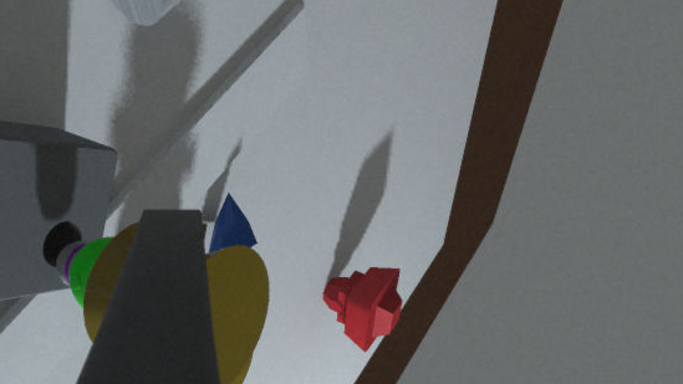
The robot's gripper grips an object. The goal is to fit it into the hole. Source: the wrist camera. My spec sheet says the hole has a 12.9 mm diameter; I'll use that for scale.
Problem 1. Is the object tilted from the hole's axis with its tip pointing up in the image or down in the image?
down
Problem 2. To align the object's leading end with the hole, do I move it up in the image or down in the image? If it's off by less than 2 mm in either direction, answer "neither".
up
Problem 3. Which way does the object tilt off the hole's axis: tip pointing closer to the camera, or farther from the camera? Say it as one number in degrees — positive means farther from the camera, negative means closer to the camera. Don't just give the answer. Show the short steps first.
Tip at (71, 261)
50 mm back along its center line: (217, 323)
If it were straight, that would be at (222, 343)
The difference has a component of 12.0 px closer to the camera
At about 2.07 px/mm, that's 12.0 / 2.07 = 5.8 mm
Its back end leans asin(5.8 / 50) = 7° that way, so its tip points farther from the camera
Final answer: 7
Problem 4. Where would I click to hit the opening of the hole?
(63, 244)
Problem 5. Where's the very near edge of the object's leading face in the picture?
(58, 254)
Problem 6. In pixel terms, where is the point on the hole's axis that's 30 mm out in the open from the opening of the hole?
(142, 286)
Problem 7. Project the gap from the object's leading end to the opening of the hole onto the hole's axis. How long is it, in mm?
6.4 mm
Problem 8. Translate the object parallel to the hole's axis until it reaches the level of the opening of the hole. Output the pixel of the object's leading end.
(56, 252)
